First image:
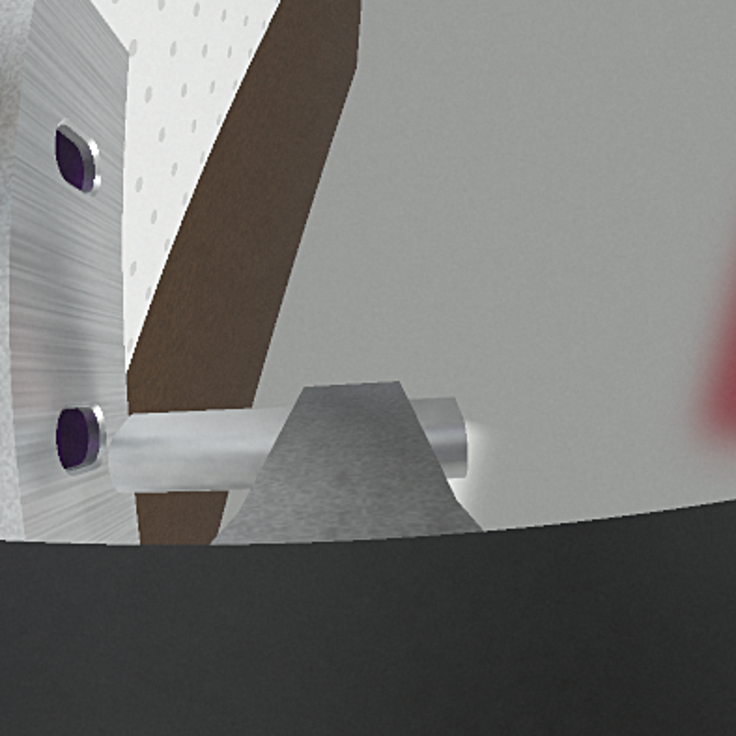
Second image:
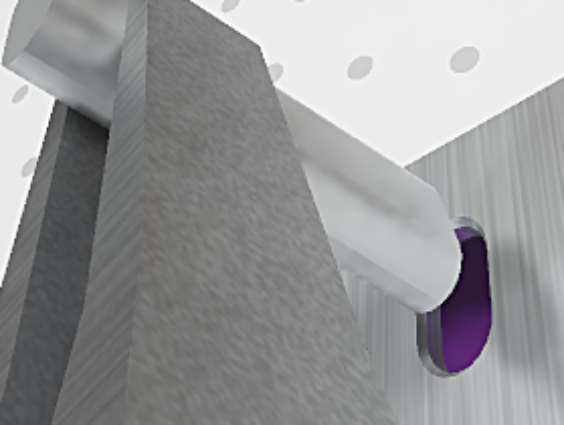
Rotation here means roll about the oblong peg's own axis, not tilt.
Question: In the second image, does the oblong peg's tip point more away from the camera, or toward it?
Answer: away
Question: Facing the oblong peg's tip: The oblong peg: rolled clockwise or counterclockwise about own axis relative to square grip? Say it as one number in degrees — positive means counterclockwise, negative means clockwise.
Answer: -1
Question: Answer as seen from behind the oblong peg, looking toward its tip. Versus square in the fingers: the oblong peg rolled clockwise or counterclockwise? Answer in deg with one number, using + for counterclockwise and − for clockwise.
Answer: 1
